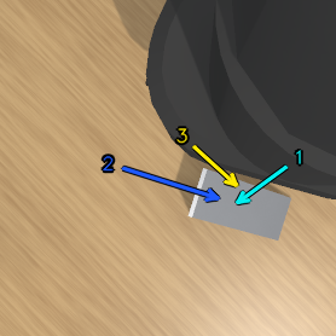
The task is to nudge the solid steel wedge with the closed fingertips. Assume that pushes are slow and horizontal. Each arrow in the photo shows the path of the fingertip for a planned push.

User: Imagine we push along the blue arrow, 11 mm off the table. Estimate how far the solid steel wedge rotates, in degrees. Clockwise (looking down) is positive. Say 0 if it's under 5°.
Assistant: 0

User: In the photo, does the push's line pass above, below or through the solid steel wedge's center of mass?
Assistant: Through it

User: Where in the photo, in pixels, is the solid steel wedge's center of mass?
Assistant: (228, 201)

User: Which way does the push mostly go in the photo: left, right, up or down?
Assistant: right
